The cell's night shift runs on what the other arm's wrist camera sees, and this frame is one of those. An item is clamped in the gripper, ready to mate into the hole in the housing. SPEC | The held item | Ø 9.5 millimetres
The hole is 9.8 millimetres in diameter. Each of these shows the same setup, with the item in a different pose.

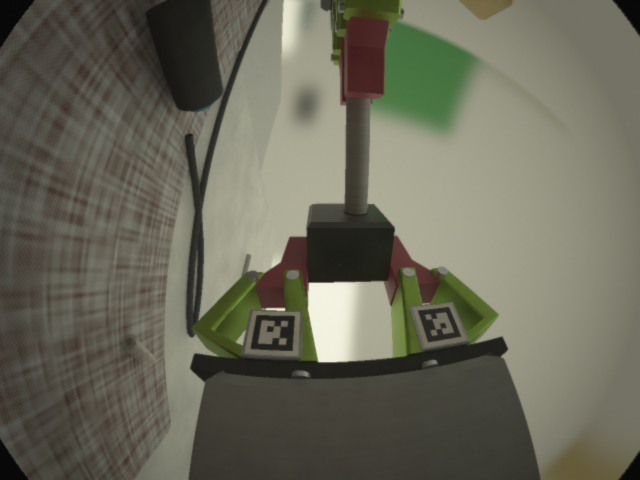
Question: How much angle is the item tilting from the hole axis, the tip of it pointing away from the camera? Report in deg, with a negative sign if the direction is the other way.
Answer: 0
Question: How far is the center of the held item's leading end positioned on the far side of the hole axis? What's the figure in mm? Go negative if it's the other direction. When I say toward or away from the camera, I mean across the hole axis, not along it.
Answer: 0
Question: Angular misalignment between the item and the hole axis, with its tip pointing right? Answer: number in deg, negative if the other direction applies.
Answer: 0

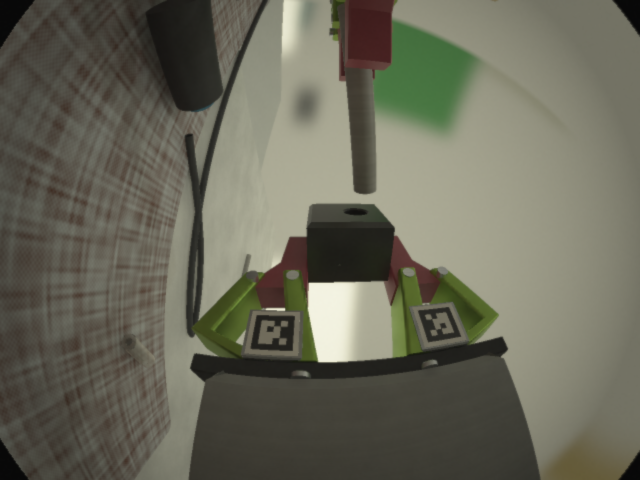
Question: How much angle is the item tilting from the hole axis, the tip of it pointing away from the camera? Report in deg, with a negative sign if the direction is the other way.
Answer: 14
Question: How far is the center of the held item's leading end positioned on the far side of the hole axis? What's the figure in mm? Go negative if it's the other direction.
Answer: 1
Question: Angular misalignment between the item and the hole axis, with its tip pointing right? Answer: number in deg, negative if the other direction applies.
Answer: 4

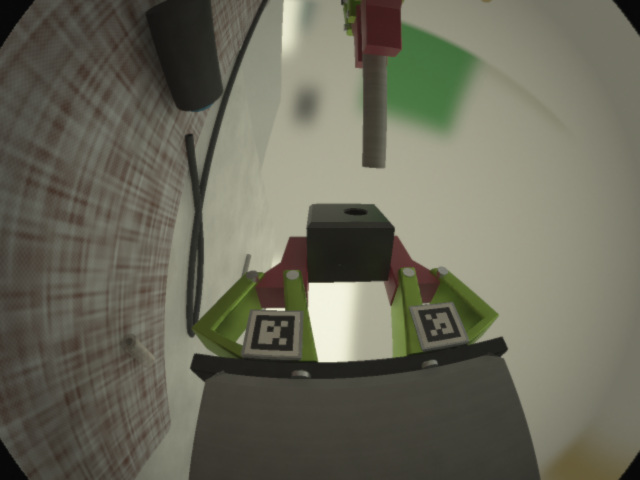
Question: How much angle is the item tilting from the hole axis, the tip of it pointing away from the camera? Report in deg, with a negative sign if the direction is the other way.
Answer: 0
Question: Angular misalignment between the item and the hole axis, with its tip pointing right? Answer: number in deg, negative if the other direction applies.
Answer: 0

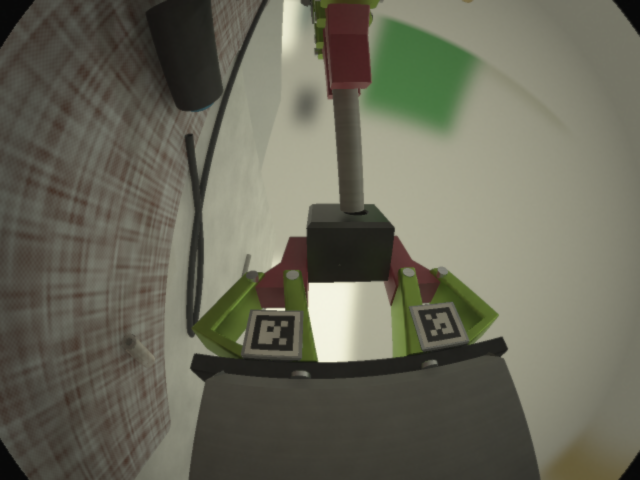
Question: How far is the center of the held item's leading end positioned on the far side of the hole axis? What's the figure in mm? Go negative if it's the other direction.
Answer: -5
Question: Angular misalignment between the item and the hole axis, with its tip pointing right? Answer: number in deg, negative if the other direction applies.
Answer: 4

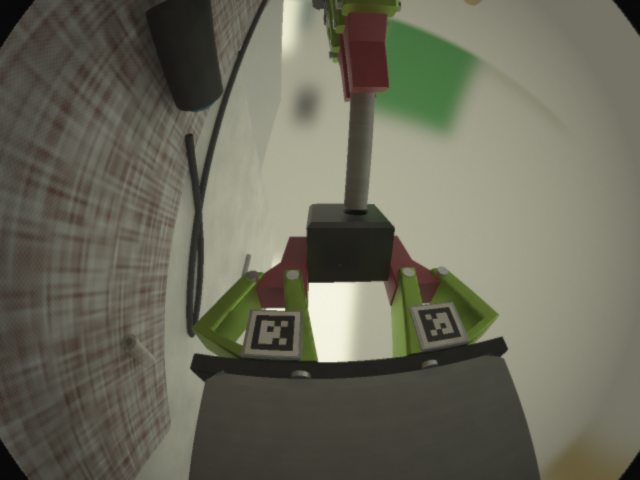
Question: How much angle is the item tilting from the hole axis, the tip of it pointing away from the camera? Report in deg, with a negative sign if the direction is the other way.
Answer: -2
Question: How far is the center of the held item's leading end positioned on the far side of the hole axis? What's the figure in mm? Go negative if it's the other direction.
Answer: -2
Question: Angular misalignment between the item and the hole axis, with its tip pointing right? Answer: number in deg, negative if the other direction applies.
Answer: -3

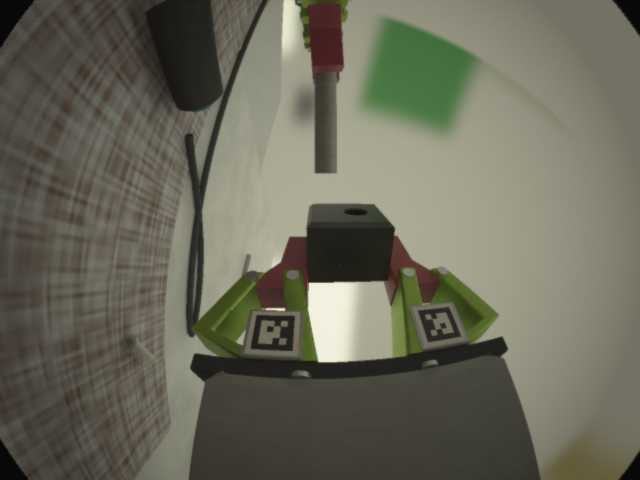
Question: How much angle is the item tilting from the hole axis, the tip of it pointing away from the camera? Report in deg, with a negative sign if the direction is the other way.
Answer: -7
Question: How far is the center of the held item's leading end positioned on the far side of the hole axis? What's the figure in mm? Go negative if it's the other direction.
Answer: 6
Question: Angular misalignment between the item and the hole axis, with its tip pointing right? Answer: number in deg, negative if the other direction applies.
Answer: 0

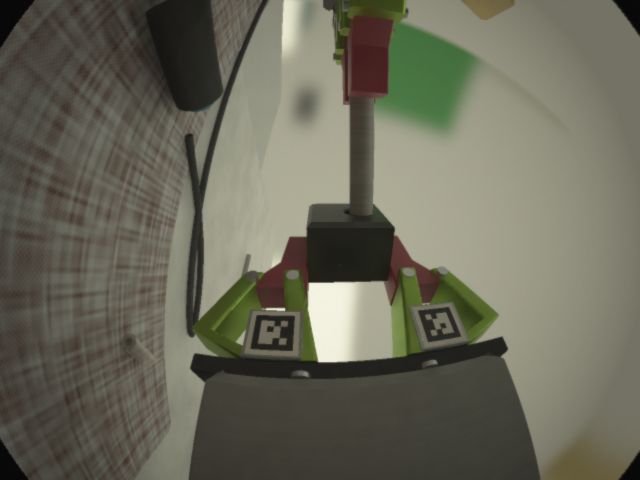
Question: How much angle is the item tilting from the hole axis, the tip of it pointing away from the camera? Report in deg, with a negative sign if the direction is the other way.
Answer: -2
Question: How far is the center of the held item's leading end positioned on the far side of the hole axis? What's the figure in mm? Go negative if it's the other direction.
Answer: -3
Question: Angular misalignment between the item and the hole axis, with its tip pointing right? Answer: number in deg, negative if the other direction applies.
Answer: 1
